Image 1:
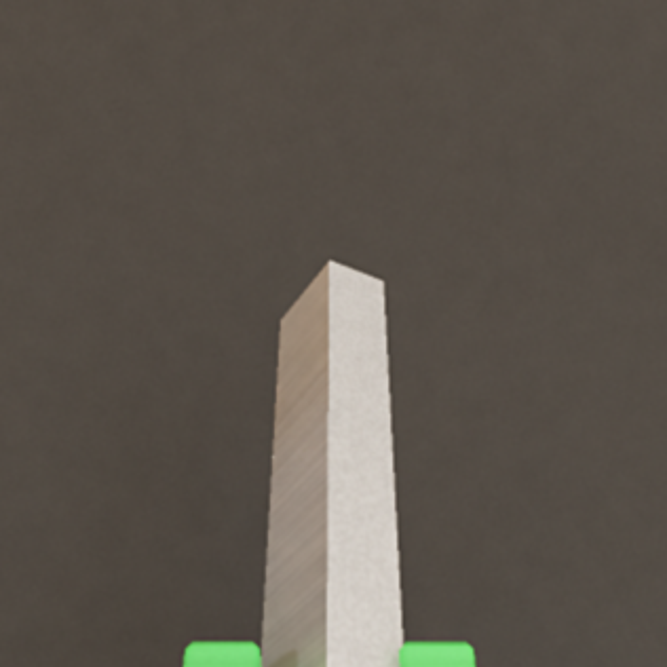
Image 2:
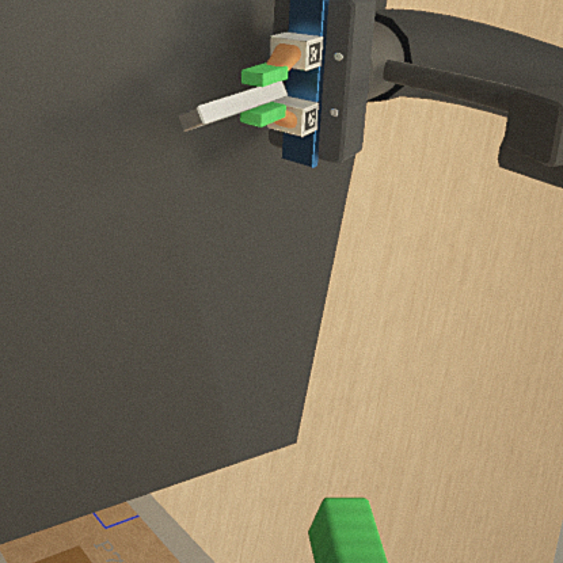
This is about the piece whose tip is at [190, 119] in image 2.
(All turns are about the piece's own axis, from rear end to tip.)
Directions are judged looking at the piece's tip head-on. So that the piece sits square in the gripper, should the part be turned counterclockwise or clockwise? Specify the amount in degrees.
29° clockwise
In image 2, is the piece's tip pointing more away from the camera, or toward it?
Toward
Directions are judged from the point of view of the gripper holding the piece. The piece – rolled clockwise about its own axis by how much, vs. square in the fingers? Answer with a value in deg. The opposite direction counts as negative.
29
